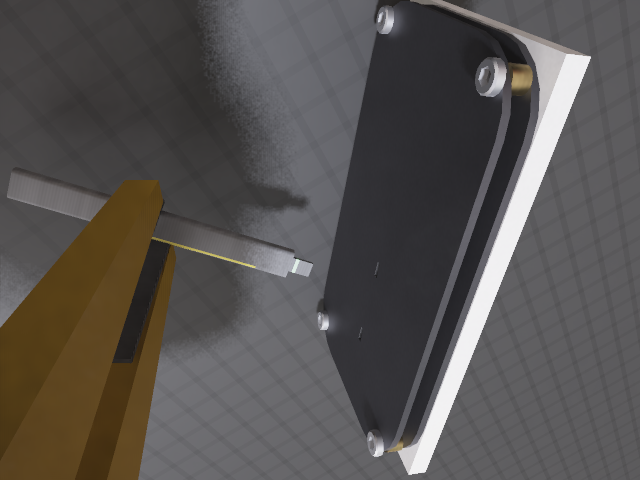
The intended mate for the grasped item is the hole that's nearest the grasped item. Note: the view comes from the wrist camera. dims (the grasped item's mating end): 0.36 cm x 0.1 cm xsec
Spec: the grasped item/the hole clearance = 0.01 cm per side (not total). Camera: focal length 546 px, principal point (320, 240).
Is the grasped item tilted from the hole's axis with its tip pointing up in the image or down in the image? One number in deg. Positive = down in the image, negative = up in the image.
17
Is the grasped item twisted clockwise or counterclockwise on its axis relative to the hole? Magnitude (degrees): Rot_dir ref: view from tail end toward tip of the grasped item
Hard to tell from this view: somewhere between 13° clockwise and 19° counterclockwise. I'd look again from closer, or from another side.
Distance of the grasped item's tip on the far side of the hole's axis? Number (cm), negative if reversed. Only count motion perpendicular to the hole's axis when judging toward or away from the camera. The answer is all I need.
0.5
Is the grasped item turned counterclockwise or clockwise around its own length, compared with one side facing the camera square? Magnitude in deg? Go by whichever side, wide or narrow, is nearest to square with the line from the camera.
Hard to tell from this view: somewhere between 34° clockwise and 2° clockwise. A closer look or another angle would help.
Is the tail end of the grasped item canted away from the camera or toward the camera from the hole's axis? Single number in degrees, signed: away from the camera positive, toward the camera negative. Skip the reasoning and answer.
2
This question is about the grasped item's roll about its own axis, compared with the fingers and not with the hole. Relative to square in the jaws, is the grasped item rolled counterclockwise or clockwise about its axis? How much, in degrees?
Can't tell exactly from this view: probably between 3° clockwise and 29° counterclockwise. I'd look again from closer, or from another side.
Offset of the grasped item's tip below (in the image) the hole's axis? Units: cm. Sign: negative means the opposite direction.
-0.1
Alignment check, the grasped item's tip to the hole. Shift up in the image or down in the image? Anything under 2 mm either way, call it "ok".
ok
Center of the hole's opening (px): (377, 270)
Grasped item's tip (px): (310, 269)
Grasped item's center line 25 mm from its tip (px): (209, 240)
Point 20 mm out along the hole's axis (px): (297, 272)
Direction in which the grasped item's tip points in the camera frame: [0.93, 0.29, 0.24]
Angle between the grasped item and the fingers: 90°
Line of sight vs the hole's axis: 66°
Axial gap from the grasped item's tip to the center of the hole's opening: 1.5 cm
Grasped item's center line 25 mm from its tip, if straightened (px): (205, 272)
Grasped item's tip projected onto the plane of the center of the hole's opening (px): (368, 268)
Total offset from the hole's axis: 0.5 cm
